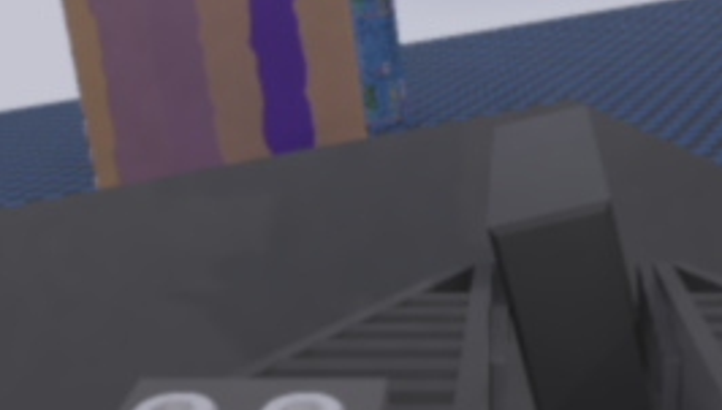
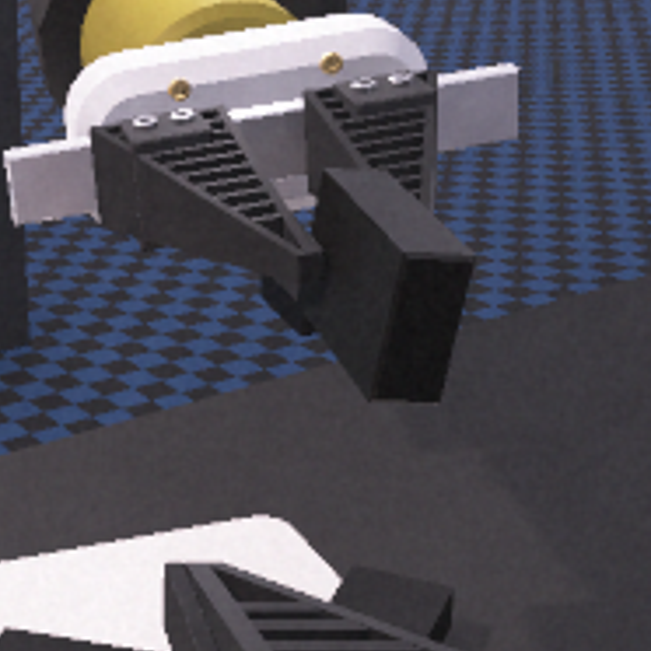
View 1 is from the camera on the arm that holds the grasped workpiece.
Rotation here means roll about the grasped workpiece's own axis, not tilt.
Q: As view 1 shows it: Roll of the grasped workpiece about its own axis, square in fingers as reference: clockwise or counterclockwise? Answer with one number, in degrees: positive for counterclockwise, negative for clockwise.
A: 14
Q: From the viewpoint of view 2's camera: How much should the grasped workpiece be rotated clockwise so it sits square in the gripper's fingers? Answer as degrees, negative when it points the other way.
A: -14
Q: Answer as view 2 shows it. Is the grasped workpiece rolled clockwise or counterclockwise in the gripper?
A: Clockwise
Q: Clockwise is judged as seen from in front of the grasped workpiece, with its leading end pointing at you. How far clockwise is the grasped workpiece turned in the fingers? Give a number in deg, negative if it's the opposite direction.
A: 14
